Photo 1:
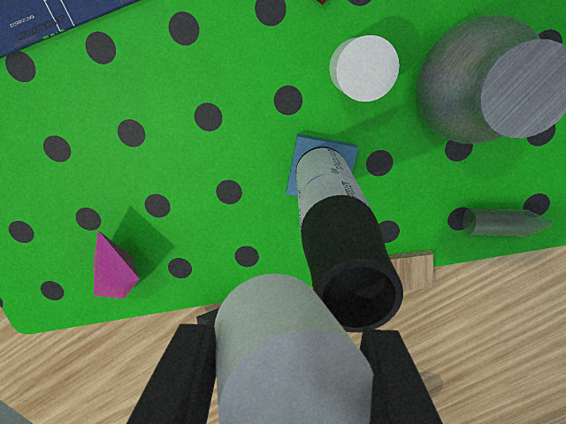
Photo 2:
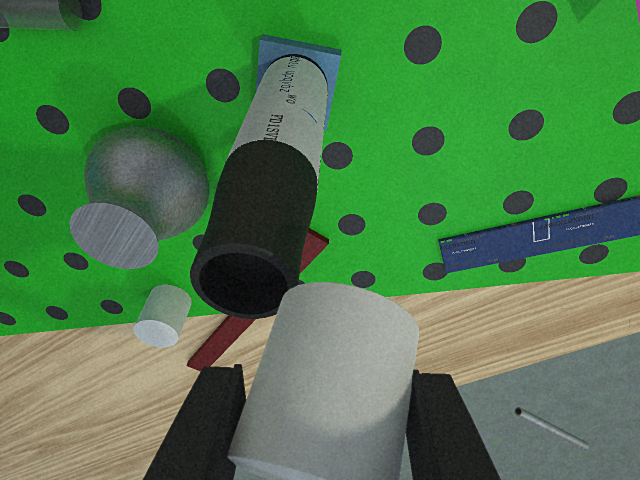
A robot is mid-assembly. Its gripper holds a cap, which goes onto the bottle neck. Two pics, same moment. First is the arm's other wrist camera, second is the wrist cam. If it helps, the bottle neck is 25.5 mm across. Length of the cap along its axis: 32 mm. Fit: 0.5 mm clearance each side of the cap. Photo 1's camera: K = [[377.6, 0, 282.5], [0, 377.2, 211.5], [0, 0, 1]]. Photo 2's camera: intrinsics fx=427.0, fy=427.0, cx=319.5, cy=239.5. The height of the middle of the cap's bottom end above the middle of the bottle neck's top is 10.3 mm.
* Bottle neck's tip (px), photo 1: (358, 298)
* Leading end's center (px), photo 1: (271, 327)
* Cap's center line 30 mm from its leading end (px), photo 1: (298, 400)
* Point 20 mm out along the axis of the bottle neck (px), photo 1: (373, 349)
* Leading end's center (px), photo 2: (348, 319)
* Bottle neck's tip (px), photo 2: (243, 285)
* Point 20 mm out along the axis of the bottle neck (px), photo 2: (224, 358)
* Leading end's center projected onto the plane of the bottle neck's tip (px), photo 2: (348, 284)
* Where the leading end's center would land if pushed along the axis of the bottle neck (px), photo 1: (272, 303)

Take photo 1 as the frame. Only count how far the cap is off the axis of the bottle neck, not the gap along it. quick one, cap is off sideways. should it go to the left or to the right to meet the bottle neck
to the right

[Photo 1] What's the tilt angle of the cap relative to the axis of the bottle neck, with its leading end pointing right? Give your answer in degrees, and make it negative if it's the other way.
-14

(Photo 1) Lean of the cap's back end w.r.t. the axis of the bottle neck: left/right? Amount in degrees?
Right, 14°

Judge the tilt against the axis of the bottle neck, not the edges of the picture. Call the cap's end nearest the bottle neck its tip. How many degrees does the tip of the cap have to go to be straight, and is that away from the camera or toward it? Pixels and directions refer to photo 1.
12°, toward the camera

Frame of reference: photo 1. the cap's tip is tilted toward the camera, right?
no
